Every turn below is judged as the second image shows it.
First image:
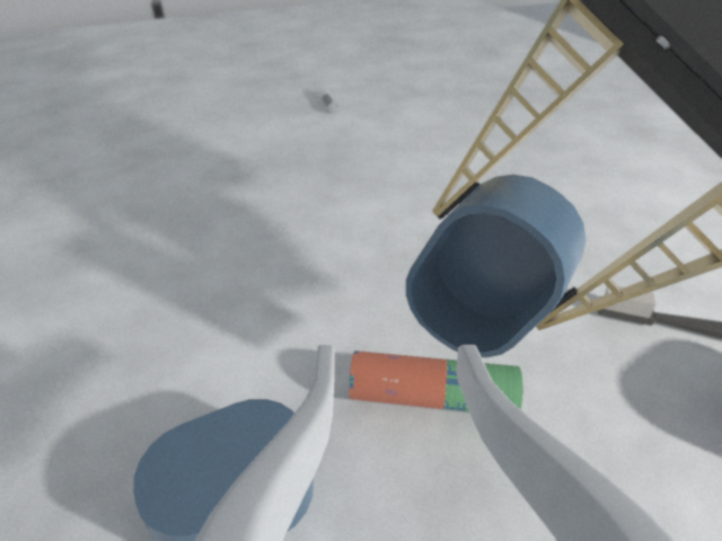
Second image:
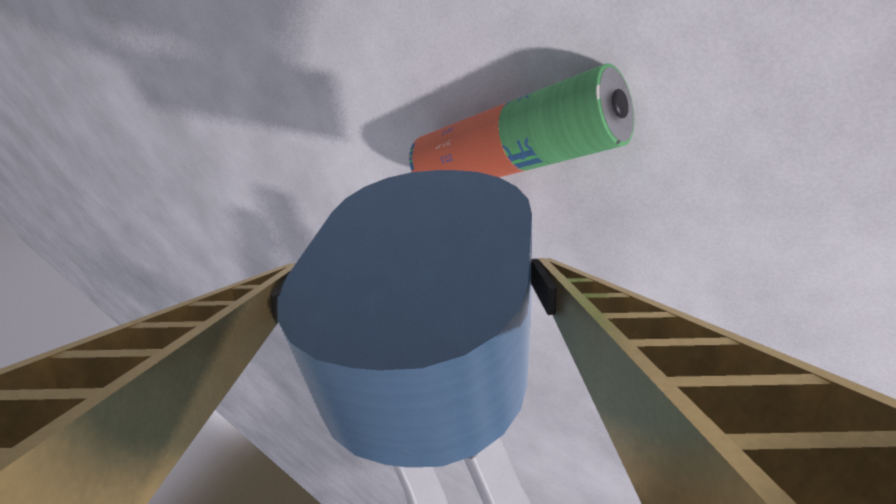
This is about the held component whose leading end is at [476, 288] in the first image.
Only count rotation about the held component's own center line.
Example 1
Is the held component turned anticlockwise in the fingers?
no
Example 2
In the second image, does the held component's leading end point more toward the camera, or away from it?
away
